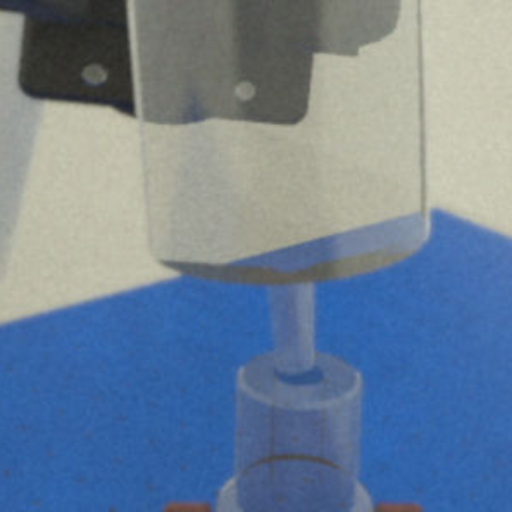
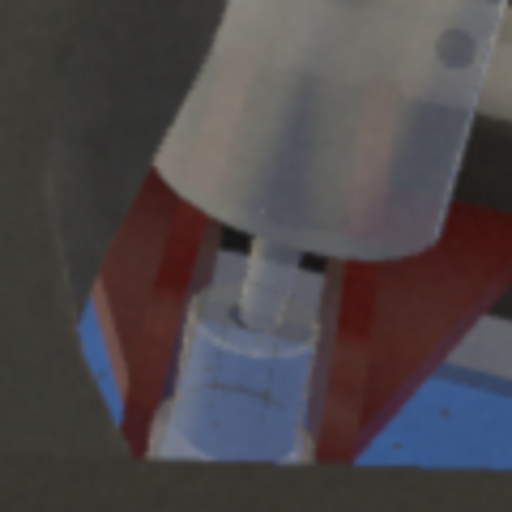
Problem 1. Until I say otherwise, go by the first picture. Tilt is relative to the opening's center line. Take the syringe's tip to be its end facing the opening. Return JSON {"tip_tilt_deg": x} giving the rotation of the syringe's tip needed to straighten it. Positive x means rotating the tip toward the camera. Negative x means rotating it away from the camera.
{"tip_tilt_deg": 5}
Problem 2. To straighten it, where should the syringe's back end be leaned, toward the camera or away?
It should be leaned away from the camera.
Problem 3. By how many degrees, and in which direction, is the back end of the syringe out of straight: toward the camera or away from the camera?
5°, toward the camera
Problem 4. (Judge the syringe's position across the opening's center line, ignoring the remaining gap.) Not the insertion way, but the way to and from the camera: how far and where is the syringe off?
1 mm too far from the camera
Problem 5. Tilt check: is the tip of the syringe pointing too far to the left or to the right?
right
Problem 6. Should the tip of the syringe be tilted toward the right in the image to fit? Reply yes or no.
no
